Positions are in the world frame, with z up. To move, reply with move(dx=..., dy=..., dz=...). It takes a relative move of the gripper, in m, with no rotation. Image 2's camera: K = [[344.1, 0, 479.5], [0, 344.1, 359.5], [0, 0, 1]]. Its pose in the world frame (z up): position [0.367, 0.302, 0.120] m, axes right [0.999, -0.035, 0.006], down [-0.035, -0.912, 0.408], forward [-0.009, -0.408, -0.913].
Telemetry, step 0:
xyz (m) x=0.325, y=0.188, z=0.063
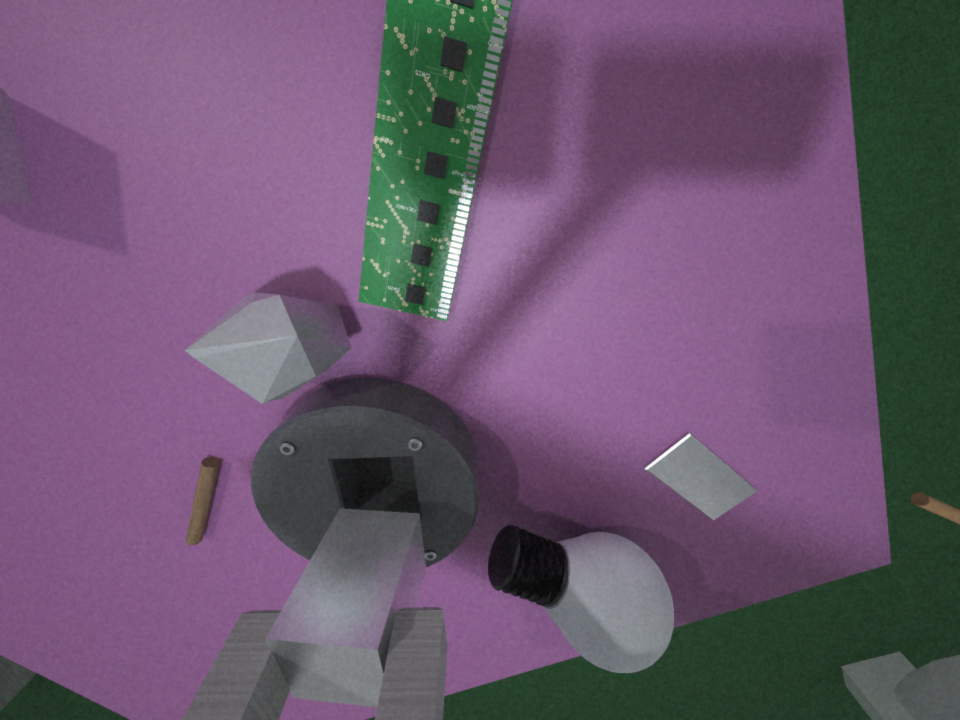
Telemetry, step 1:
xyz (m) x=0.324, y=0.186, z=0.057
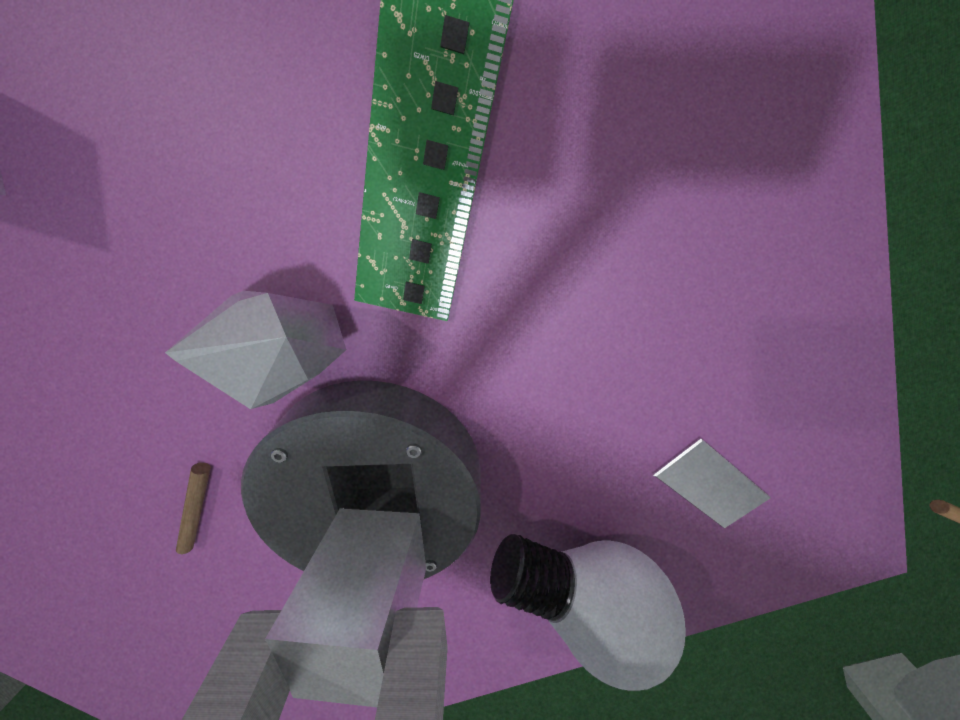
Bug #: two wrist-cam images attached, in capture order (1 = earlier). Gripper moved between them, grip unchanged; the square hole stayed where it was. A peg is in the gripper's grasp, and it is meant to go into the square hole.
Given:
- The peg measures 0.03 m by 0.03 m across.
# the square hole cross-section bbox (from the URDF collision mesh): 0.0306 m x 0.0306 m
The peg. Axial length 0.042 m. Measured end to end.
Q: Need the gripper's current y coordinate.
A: 0.186
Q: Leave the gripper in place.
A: move(dx=0.000, dy=0.000, dz=0.000)
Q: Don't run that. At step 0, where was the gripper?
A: x=0.325, y=0.188, z=0.063
